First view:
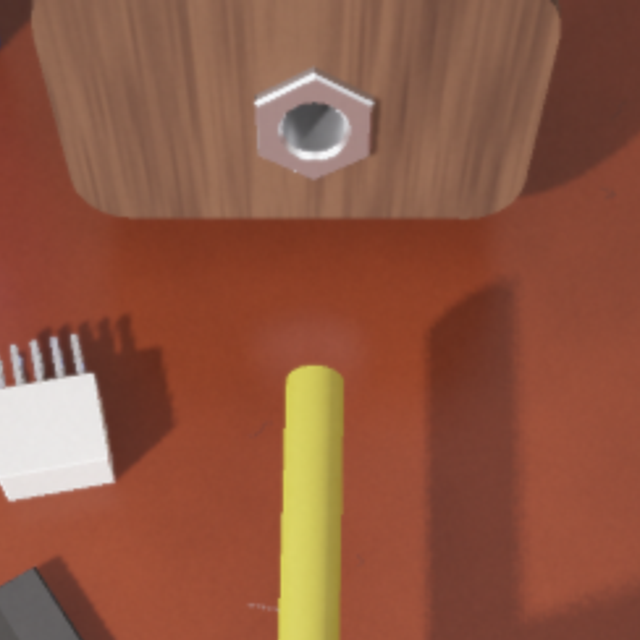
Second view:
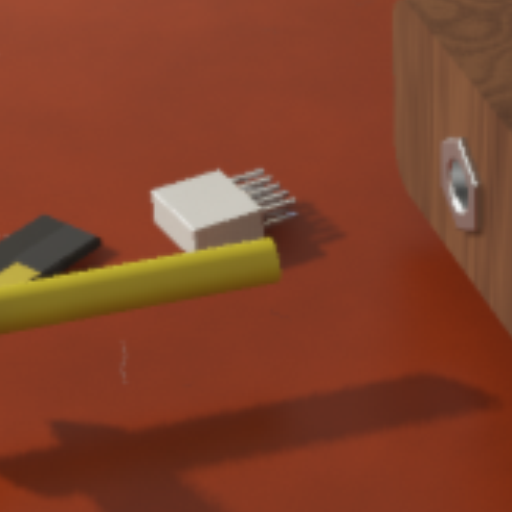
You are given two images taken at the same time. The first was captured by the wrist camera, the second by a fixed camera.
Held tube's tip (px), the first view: (315, 382)
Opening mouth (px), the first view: (314, 131)
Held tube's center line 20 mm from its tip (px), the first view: (312, 497)
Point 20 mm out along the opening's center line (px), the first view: (314, 238)
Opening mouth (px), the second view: (457, 185)
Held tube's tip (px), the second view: (273, 260)
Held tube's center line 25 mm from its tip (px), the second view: (150, 283)
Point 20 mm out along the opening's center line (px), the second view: (364, 203)
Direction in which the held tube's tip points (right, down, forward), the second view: [0.92, -0.24, 0.32]
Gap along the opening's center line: 0.039 m
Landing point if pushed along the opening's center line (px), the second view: (457, 224)
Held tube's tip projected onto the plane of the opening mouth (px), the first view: (315, 174)
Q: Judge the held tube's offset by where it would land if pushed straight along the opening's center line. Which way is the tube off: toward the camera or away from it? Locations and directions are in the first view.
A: Away from the camera, 9 mm.
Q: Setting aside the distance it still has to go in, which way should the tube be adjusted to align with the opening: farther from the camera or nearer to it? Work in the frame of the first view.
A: Nearer
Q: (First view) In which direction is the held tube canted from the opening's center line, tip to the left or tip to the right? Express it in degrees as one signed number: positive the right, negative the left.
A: 1
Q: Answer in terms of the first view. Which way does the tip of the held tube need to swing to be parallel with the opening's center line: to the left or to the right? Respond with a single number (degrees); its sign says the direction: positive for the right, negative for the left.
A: -1
